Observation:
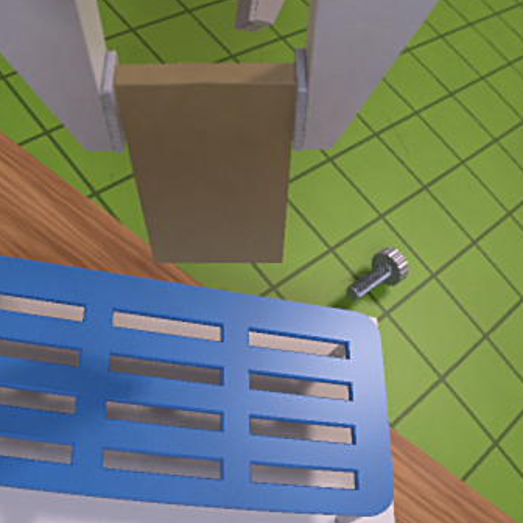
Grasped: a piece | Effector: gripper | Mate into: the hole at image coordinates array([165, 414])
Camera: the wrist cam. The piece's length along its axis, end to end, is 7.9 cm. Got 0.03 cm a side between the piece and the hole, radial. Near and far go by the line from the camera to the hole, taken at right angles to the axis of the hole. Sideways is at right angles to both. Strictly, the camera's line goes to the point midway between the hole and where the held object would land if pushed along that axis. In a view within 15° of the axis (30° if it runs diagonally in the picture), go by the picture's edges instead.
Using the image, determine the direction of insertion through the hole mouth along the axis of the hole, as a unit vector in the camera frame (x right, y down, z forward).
[-0.32, 0.46, 0.83]

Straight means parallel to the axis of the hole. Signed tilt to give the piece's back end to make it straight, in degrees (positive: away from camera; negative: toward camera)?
+13°

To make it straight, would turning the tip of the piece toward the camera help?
Yes

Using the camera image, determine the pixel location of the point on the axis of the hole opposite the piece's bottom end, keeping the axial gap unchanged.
[201, 362]

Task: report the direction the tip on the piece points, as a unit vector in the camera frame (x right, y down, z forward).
[0.01, 0.41, 0.91]

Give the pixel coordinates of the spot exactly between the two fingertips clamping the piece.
[208, 130]

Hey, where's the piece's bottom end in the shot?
[218, 254]

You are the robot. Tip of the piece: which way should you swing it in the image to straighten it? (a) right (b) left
b

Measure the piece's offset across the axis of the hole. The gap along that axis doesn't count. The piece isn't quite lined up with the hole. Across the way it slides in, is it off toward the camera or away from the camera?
away

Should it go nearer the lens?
Yes

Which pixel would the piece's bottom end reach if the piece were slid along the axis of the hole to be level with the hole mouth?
[181, 318]

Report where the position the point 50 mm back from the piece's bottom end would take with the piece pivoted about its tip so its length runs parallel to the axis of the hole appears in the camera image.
[279, 148]

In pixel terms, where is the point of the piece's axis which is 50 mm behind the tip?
[210, 154]

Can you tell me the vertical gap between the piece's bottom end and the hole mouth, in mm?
42 mm

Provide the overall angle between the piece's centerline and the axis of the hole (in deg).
20 deg
